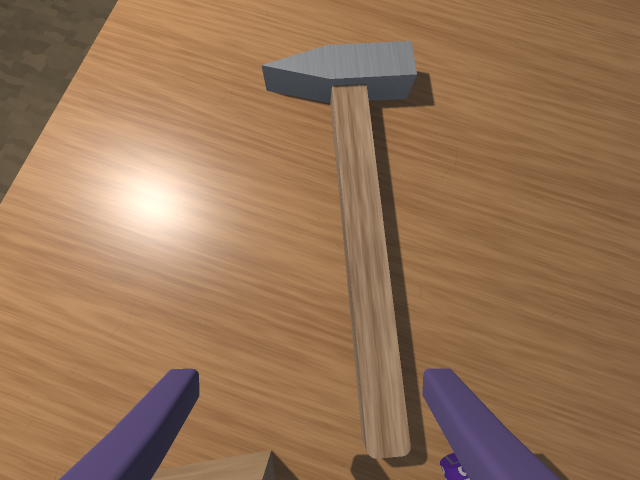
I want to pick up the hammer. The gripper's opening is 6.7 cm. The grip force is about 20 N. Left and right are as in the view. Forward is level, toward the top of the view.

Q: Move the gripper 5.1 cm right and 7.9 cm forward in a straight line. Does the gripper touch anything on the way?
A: No
